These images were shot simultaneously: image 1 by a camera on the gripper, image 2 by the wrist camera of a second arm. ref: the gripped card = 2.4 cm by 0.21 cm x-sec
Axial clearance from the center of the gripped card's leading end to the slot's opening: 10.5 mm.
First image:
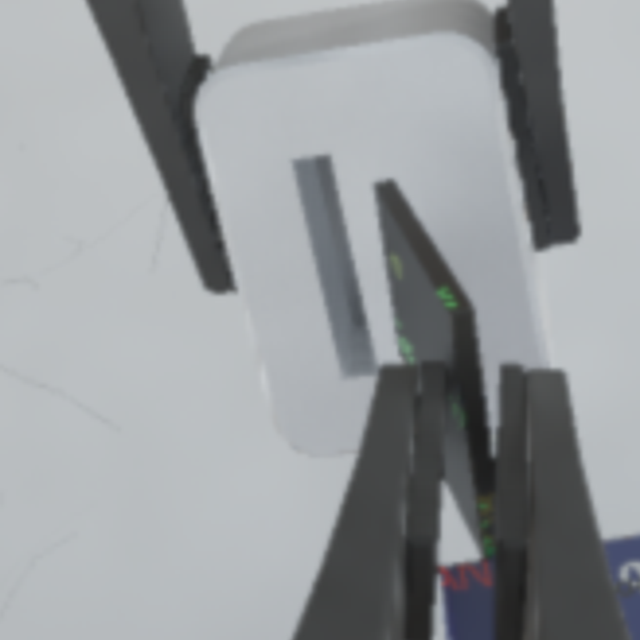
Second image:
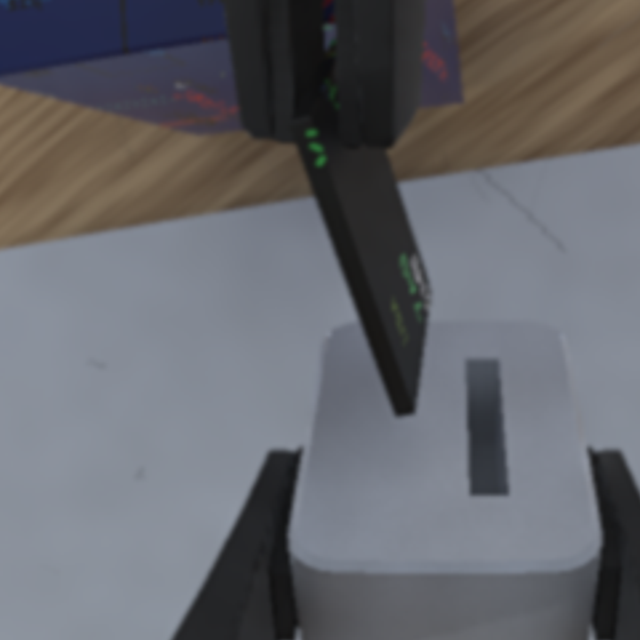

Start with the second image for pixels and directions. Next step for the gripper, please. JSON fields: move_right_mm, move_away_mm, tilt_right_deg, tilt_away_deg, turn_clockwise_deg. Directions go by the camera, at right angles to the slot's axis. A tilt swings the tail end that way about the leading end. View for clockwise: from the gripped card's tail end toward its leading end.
{"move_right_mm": 7.7, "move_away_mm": 1.4, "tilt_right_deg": 16, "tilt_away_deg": 0, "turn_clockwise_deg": -3}

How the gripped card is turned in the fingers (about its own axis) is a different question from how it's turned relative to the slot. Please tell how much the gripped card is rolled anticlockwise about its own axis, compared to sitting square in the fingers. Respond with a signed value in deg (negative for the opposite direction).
9
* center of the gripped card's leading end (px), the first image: (399, 292)
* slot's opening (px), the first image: (336, 270)
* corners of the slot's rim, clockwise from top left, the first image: (290, 159), (330, 153), (380, 374), (342, 379)
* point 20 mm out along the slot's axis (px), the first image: (315, 359)
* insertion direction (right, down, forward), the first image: [0.01, -0.28, 0.96]
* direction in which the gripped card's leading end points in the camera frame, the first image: [-0.26, -0.23, 0.94]
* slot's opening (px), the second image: (485, 421)
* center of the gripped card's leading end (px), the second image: (415, 350)
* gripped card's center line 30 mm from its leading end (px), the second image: (327, 92)
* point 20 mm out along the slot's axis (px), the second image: (489, 265)
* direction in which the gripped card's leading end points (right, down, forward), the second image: [0.27, 0.87, 0.42]
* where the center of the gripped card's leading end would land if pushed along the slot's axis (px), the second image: (417, 429)
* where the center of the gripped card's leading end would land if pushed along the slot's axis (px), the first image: (405, 248)

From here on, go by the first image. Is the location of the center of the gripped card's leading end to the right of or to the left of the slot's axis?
right

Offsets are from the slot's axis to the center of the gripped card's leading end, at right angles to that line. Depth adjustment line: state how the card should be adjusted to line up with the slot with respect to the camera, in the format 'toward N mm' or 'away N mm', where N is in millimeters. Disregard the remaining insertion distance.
away 4 mm
